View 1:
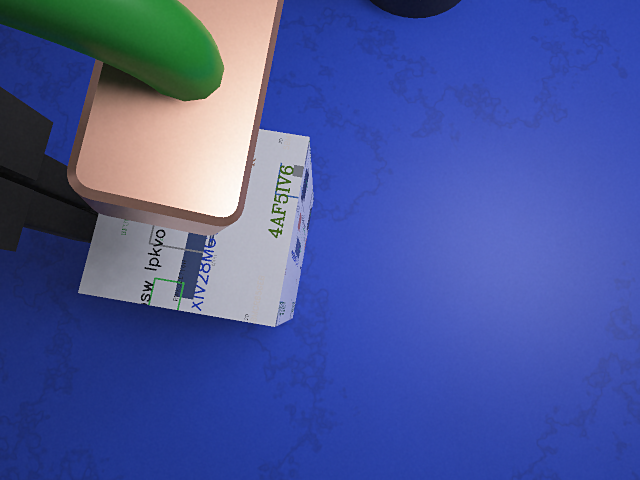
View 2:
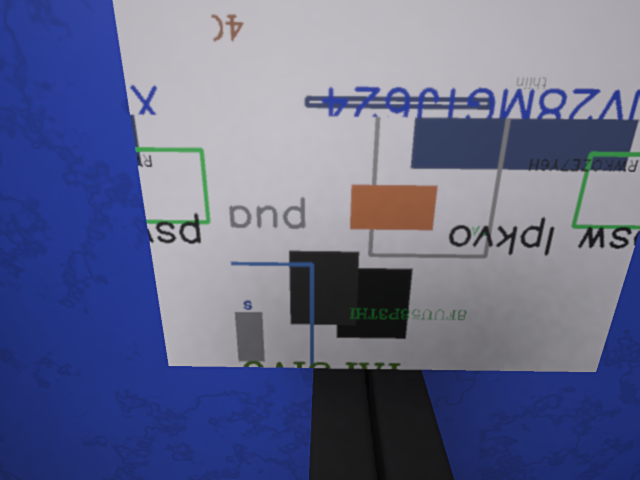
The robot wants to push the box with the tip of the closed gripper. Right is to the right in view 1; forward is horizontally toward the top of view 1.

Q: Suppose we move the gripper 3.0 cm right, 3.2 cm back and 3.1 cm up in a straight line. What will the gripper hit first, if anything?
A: The box
